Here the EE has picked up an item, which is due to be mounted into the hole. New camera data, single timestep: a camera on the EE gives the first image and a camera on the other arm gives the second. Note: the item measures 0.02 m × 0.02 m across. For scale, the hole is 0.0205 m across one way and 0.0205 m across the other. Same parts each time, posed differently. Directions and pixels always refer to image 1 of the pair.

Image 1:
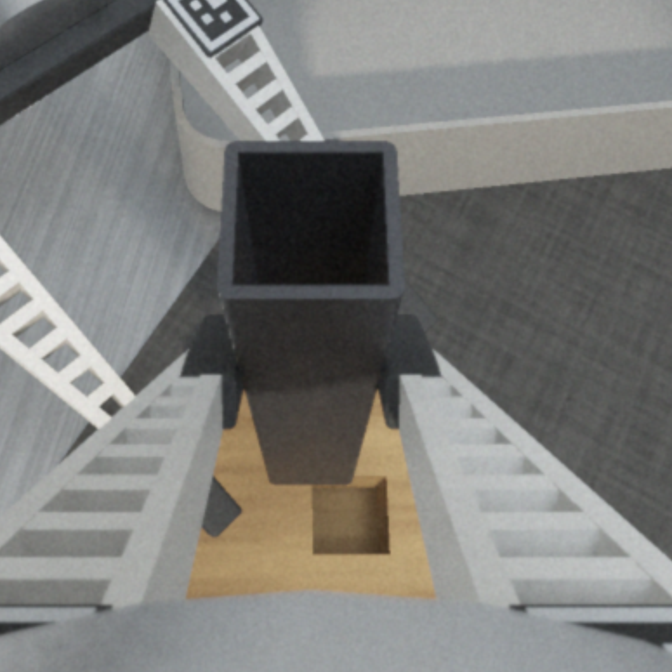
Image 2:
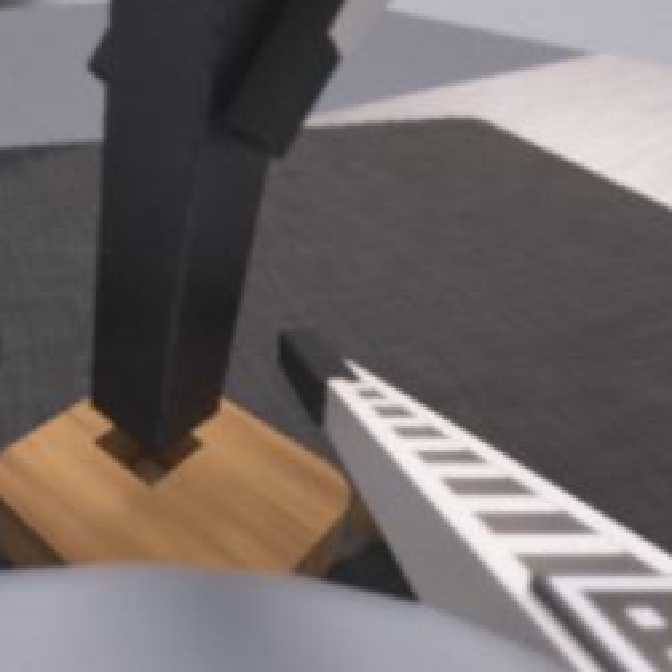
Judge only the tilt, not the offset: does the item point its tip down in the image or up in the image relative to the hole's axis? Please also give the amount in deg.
0°
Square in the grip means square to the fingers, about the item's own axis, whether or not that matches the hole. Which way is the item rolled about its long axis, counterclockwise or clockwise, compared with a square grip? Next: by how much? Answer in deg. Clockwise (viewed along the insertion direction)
0°
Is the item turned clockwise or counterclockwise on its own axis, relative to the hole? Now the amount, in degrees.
Clockwise, 1°
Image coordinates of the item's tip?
[310, 442]
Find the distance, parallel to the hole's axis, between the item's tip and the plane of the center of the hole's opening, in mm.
28 mm

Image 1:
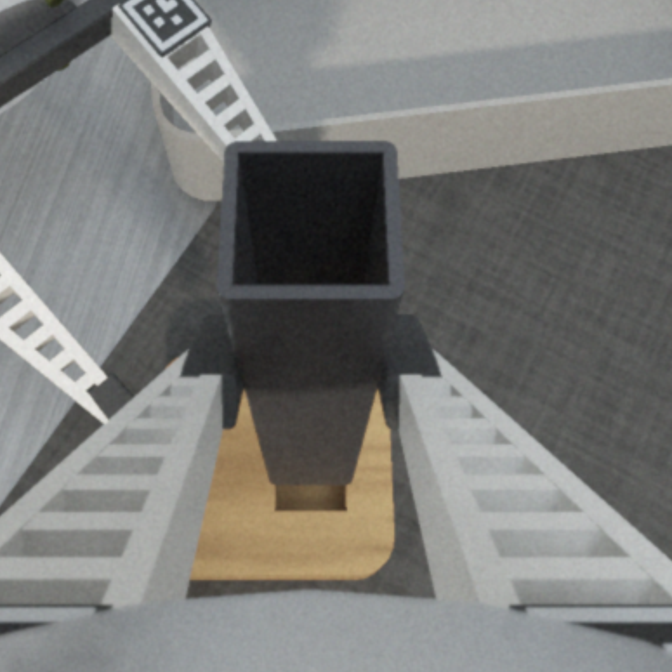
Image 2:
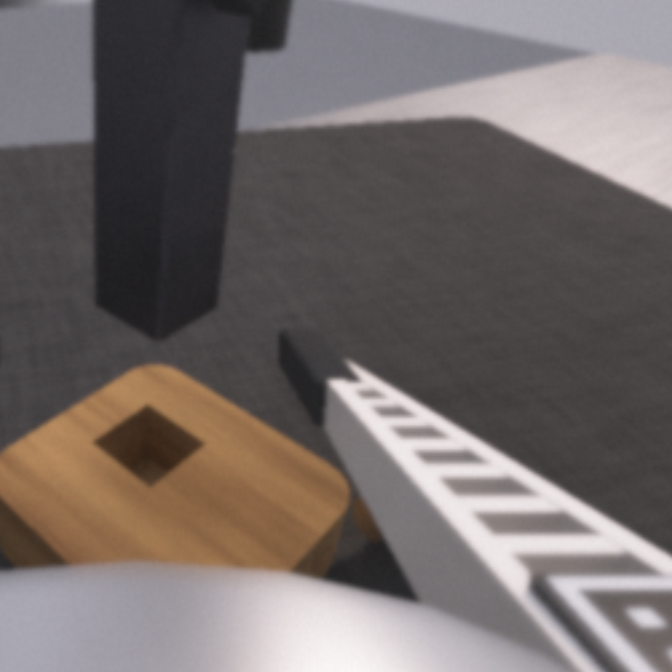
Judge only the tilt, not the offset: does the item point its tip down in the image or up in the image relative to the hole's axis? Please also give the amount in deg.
0°
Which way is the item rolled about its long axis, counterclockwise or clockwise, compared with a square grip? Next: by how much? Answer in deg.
0°
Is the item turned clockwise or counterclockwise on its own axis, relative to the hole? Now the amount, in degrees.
0°
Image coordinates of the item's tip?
[310, 442]
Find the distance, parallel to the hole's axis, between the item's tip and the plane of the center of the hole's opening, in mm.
42 mm

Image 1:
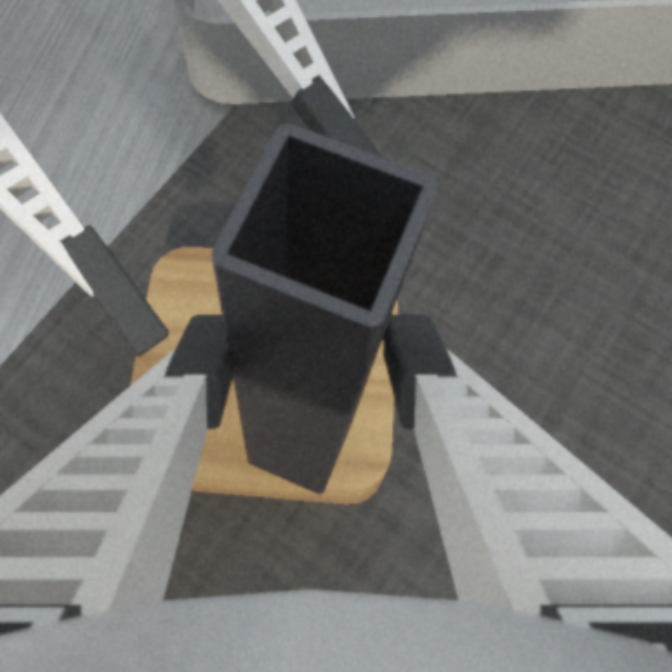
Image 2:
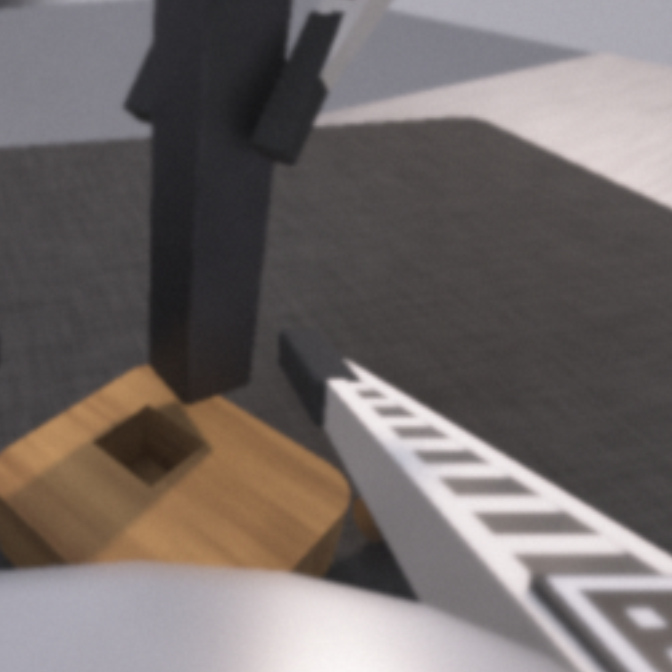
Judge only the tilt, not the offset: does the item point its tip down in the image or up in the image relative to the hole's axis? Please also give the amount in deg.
0°
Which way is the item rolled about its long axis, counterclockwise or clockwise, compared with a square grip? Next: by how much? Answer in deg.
Clockwise, 23°
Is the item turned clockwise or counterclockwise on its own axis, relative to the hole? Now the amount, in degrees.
Clockwise, 18°
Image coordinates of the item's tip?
[300, 440]
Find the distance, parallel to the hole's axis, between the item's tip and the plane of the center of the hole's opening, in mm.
12 mm
